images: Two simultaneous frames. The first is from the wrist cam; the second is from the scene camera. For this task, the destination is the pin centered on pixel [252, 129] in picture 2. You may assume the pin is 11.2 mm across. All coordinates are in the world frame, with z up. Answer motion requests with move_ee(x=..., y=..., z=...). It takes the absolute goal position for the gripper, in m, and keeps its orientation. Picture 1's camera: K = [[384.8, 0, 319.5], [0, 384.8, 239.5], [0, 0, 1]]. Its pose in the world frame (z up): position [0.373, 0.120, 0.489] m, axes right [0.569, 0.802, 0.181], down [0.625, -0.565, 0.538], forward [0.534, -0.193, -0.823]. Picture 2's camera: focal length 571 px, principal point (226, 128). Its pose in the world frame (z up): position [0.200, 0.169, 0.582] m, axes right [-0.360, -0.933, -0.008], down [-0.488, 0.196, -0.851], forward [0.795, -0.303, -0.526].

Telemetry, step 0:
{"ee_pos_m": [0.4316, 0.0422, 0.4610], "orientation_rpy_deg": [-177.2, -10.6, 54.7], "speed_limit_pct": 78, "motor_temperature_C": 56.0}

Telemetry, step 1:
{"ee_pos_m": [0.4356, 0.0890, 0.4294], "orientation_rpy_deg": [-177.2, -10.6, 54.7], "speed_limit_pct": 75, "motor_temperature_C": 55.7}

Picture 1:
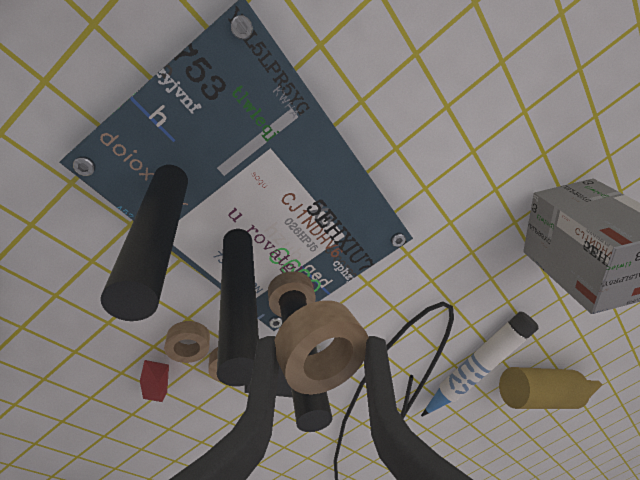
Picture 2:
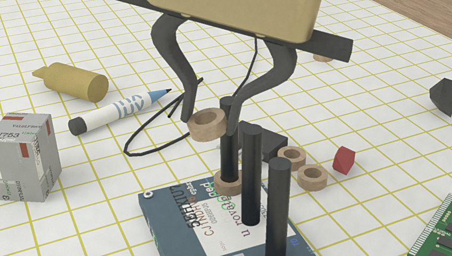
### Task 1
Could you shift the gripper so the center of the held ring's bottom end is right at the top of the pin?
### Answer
move_ee(x=0.4376, y=0.0644, z=0.4238)

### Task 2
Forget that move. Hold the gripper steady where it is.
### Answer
move_ee(x=0.4356, y=0.0890, z=0.4294)
